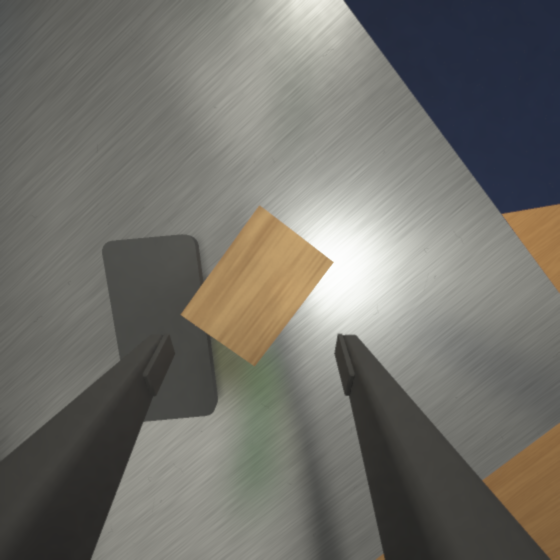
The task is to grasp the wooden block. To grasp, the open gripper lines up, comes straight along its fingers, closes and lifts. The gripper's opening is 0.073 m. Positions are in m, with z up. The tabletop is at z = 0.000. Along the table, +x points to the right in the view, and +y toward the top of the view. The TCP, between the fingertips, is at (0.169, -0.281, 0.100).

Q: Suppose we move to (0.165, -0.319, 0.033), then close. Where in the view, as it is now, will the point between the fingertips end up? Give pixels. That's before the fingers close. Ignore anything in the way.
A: (257, 359)

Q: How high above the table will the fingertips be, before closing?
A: 0.033 m

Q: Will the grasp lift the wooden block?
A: No
